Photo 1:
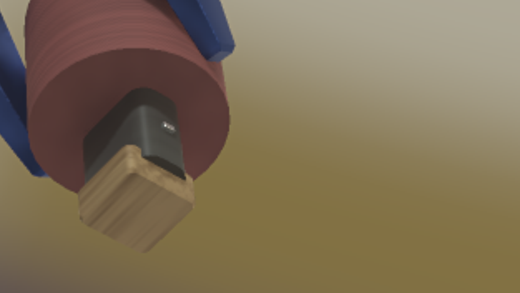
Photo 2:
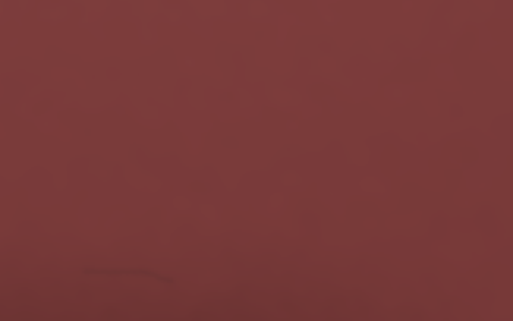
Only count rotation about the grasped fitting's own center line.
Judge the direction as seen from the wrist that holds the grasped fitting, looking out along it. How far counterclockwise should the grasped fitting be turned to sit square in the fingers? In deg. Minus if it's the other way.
11
